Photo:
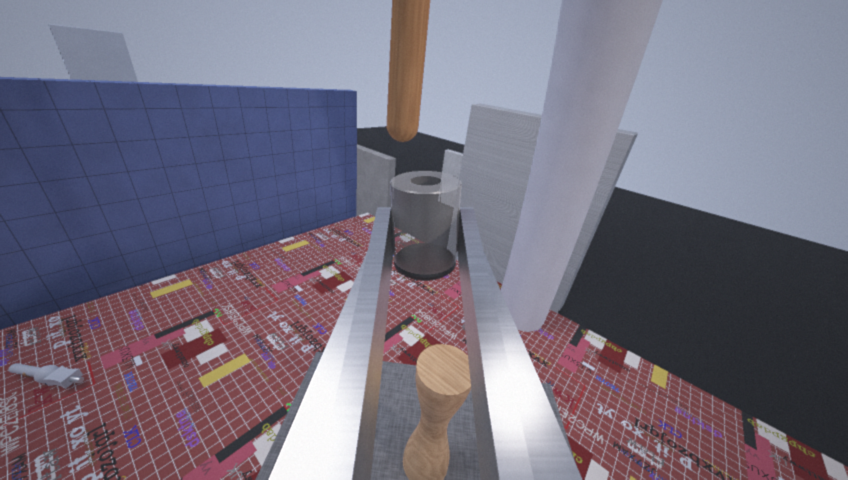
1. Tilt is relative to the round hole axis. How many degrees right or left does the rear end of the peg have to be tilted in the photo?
6° left.
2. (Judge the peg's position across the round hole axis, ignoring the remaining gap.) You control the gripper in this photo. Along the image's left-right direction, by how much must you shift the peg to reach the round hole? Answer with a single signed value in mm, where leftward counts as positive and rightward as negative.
-7 mm
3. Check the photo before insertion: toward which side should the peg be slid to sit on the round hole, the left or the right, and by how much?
The right, 7 mm
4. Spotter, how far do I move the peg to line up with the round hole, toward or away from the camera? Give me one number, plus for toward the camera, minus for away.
+2 mm
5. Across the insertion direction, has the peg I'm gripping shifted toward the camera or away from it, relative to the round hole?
It has shifted away from the camera.
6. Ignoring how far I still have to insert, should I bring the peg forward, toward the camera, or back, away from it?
I should bring it forward.
